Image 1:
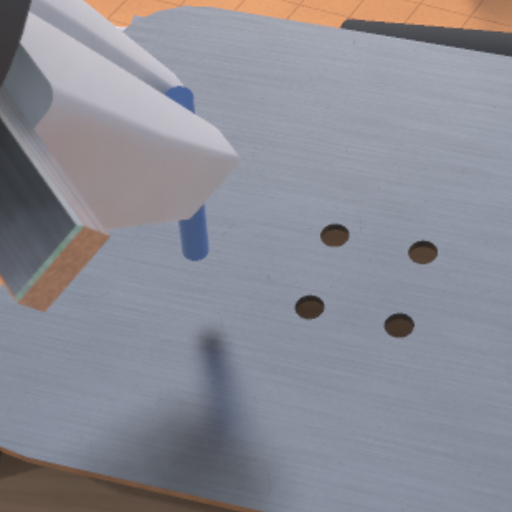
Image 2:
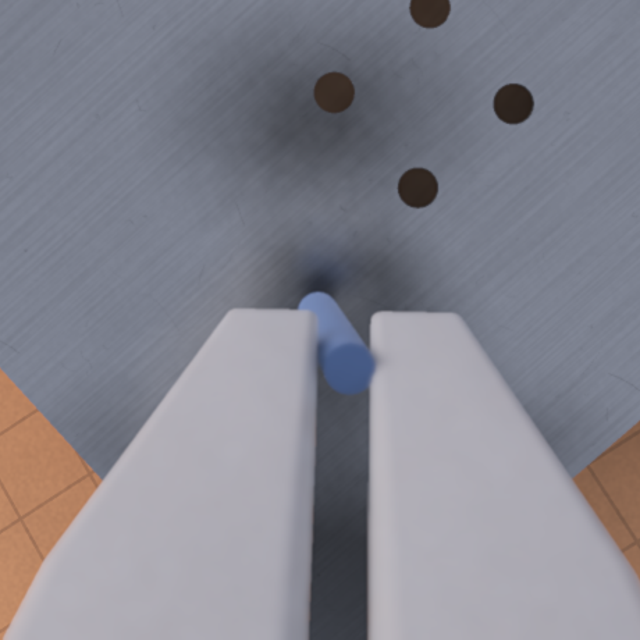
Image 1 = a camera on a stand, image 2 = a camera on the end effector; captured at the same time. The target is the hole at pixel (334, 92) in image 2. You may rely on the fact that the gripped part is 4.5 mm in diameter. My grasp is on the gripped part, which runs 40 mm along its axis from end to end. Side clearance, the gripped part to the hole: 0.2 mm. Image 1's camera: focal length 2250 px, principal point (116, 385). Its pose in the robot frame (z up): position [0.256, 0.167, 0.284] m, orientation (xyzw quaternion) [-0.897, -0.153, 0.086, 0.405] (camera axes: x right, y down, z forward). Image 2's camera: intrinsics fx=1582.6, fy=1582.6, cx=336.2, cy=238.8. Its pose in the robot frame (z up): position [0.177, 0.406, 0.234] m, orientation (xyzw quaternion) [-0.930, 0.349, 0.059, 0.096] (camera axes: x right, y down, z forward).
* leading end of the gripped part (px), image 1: (195, 249)
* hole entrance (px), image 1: (334, 235)
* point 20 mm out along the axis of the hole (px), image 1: (329, 160)
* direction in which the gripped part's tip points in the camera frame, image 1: [0.09, 0.50, 0.86]
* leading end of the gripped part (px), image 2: (318, 312)
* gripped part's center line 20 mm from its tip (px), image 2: (331, 336)
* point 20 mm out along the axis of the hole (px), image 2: (336, 89)
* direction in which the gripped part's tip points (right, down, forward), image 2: [-0.08, -0.08, 0.99]
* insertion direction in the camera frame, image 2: [-0.01, -0.08, 1.00]
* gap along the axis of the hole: 13 mm
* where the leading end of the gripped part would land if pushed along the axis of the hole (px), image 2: (318, 298)
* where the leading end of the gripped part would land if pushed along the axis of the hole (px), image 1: (203, 296)

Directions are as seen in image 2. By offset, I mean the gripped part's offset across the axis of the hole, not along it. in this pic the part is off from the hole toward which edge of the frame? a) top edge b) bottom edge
b

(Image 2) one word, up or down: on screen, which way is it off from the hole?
down

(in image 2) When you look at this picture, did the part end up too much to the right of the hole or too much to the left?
left

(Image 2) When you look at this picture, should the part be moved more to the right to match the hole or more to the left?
right

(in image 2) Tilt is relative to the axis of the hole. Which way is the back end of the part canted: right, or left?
It's canted right.

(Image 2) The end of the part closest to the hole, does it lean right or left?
It leans left.
